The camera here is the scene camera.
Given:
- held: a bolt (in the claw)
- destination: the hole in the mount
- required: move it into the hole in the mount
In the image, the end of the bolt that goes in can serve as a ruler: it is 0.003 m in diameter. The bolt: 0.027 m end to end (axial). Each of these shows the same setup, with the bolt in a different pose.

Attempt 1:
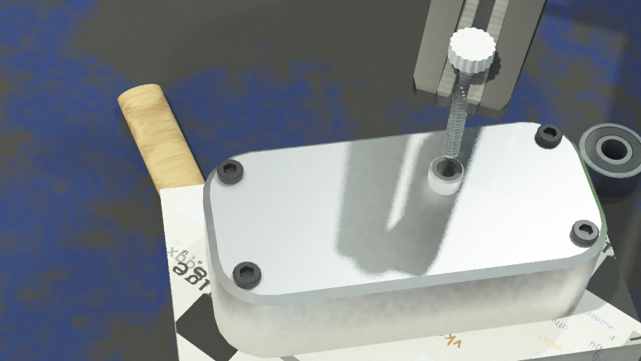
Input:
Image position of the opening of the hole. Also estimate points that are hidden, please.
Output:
[447, 168]
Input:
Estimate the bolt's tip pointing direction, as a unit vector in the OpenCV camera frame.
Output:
[-0.04, 0.60, 0.80]

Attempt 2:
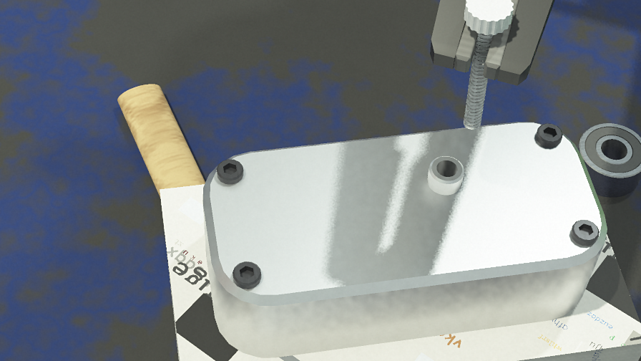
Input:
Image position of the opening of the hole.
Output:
[447, 168]
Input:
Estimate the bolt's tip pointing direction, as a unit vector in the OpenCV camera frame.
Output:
[0.00, 0.61, 0.79]

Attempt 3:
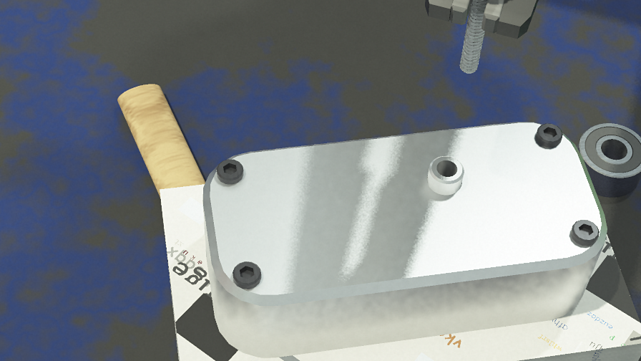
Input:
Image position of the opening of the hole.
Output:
[447, 168]
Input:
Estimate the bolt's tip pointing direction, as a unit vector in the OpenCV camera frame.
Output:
[0.00, 0.49, 0.87]

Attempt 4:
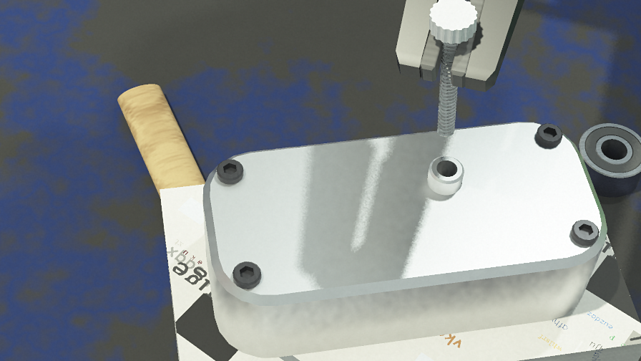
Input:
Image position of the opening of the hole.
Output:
[447, 168]
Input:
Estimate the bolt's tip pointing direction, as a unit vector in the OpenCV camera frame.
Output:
[0.04, 0.62, 0.79]

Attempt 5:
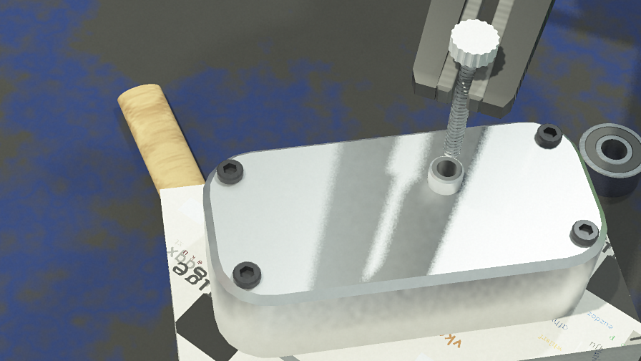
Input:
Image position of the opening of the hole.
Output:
[447, 168]
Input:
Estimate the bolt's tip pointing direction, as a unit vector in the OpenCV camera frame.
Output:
[-0.04, 0.60, 0.80]

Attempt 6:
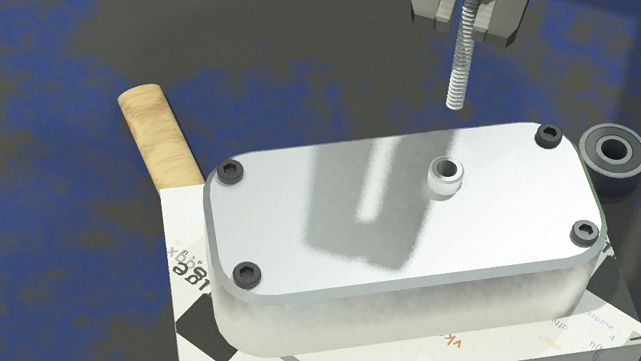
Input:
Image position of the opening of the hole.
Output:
[447, 168]
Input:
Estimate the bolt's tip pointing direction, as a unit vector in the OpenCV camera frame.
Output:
[-0.06, 0.73, 0.68]

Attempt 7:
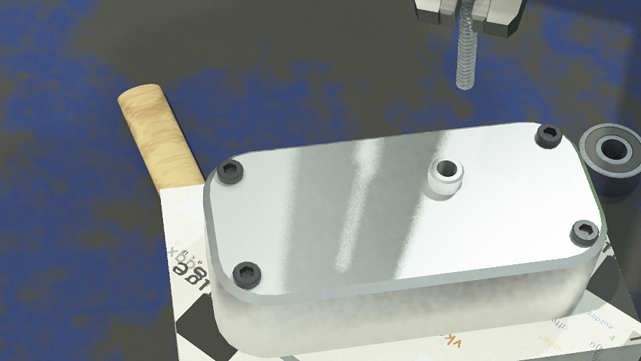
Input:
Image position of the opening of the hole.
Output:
[447, 168]
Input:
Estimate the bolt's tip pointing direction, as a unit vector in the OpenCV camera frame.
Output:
[0.05, 0.62, 0.79]

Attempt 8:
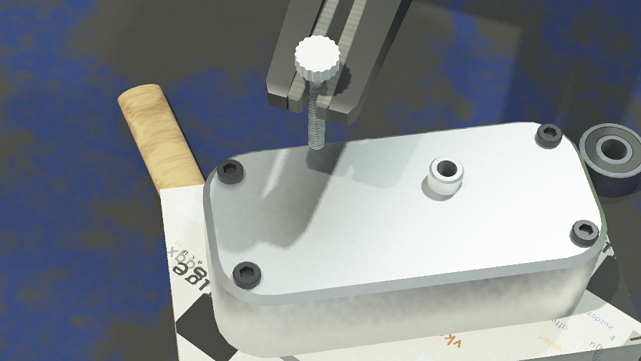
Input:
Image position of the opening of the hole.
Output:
[447, 168]
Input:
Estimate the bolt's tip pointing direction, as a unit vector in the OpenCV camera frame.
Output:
[-0.01, 0.49, 0.87]
